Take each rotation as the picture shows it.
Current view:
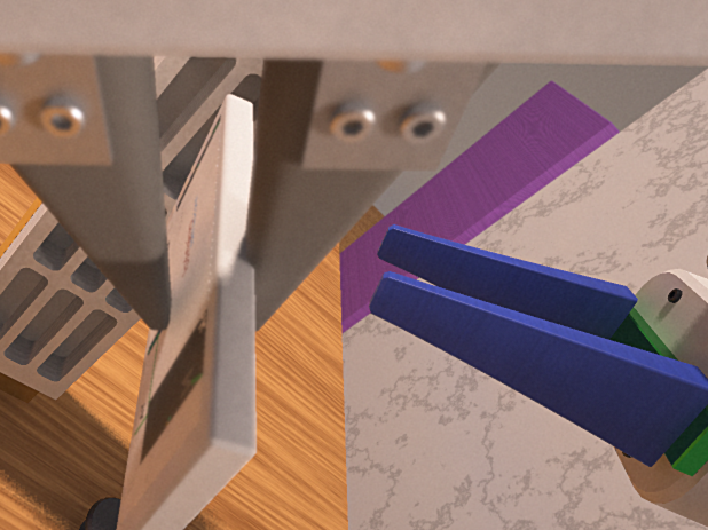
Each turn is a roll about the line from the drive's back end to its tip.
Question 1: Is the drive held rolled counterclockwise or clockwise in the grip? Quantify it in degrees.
clockwise, 22°
